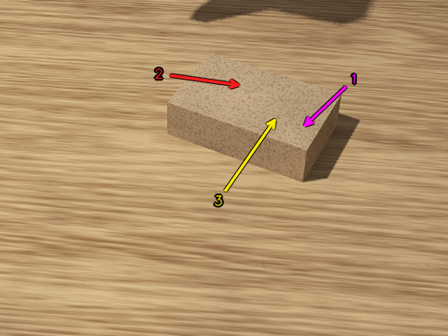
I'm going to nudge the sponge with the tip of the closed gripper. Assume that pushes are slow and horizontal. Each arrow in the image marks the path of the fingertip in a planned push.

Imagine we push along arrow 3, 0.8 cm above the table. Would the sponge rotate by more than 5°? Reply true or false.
true
